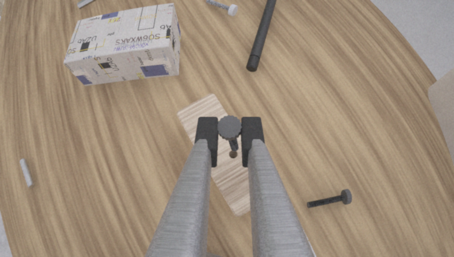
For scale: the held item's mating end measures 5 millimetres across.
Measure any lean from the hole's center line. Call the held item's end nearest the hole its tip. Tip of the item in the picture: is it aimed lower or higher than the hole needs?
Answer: lower

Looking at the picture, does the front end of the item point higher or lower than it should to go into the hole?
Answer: lower

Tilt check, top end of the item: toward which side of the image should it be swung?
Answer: Right

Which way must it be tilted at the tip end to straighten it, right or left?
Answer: left
